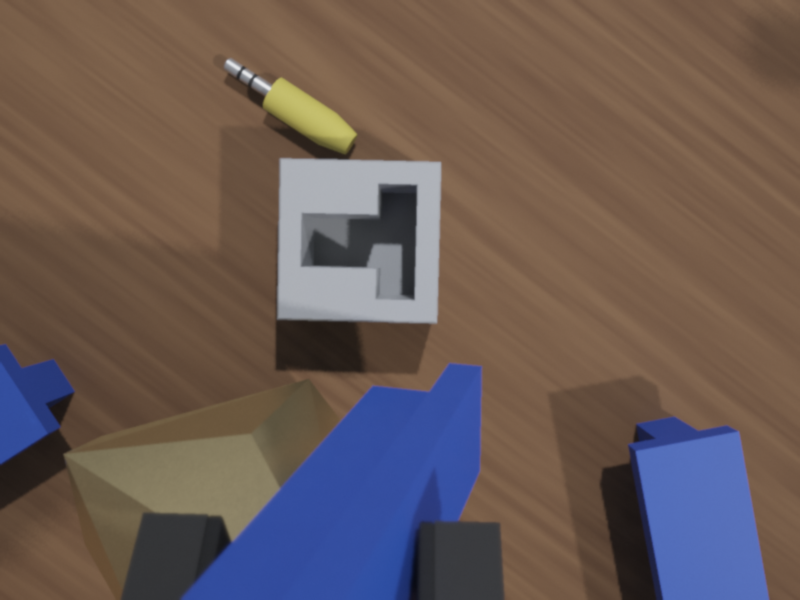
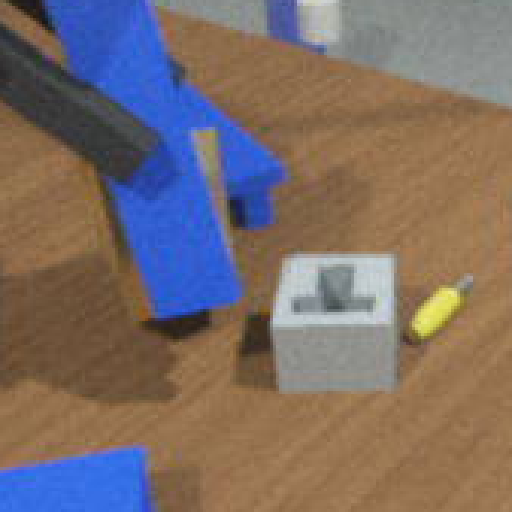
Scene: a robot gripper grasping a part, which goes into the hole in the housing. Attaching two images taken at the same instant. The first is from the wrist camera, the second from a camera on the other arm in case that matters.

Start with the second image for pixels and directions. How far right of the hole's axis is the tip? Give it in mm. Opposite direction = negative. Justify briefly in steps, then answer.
Tip at (205, 295), hole at (334, 287)
Gap along the axis ≈ 9.5 mm
Pushed straight in, it lands at (209, 320)
Its miss has a component of 128.1 px left
Scale that way ≈ 3.27 px/mm
Offset = 128.1 / 3.27 = 39.2 mm
Answer: -39.2

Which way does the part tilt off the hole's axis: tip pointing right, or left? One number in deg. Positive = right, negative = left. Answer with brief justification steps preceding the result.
Tip at (205, 295)
50 mm back along its center line: (152, 134)
If it were straight, that would be at (180, 147)
The difference has a component of 30.9 px left
At about 3.71 px/mm, that's 30.9 / 3.71 = 8.3 mm
Its back end leans asin(8.3 / 50) = 10° that way, so its tip points right
Answer: 10

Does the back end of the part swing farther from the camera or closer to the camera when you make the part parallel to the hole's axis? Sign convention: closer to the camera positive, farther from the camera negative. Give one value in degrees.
18

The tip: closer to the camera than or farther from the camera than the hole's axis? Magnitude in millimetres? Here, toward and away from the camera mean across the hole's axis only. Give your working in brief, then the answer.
Tip at (205, 295), hole at (334, 287)
Gap along the axis ≈ 9.5 mm
Pushed straight in, it lands at (209, 320)
Its miss has a component of 17.0 px closer to the camera
Scale that way ≈ 1.92 px/mm
Offset = 17.0 / 1.92 = 8.9 mm
Answer: Closer, 8.9 mm
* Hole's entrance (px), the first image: (358, 241)
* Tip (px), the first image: (426, 413)
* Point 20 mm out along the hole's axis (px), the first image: (351, 239)
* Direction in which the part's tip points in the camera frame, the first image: [0.29, -0.26, 0.92]
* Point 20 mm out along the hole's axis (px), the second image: (330, 235)
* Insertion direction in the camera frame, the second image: [0.01, 0.83, 0.56]
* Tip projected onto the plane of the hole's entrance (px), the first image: (425, 405)

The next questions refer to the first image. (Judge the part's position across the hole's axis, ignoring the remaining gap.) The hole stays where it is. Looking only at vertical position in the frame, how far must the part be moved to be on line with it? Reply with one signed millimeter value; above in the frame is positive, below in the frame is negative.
+37.3 mm

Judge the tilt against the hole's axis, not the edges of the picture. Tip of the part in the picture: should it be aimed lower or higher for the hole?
lower

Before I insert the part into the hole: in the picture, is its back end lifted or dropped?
Dropped
